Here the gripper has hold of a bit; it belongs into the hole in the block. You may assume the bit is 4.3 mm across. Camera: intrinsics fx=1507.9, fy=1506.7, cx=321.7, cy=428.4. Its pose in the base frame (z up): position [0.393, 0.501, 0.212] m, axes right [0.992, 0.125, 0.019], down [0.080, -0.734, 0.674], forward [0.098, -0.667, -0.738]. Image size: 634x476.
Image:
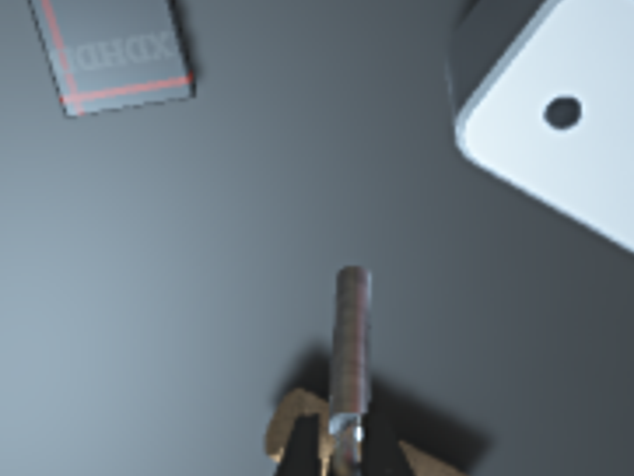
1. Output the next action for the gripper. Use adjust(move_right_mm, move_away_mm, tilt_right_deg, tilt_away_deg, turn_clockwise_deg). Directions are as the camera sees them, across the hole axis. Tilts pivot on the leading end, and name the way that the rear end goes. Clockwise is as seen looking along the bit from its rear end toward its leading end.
adjust(30.3, 10.1, 3, -1, 0)
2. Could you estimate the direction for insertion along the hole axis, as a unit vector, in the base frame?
[0.00, 0.00, -1.00]
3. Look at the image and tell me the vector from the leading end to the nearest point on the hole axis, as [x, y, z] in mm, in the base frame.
[31.9, 0.0, 0.0]
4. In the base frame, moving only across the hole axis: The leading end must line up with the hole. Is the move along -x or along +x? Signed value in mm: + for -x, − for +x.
-31.9
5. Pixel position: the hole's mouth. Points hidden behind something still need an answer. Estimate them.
(563, 113)
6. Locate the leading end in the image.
(353, 277)
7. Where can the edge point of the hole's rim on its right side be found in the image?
(582, 110)
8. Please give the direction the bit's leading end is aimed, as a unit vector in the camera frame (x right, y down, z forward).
[0.04, -0.69, 0.72]
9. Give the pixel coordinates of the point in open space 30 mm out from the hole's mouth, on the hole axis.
(595, 234)
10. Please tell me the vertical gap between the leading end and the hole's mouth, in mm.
44.0
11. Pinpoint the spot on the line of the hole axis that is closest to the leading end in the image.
(612, 300)
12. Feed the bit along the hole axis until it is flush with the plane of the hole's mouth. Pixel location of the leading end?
(343, 91)
